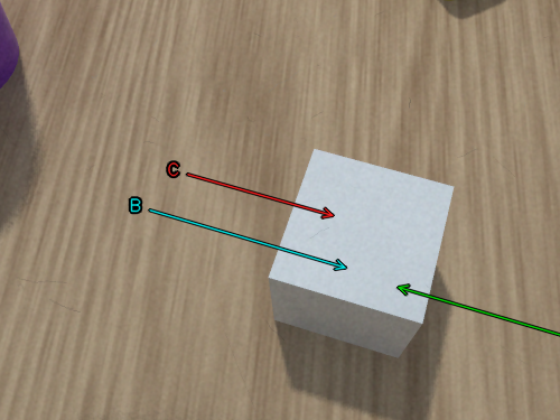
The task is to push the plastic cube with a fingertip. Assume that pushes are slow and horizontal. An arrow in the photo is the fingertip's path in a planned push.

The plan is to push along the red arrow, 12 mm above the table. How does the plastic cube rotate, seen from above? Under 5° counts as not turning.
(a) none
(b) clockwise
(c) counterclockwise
b
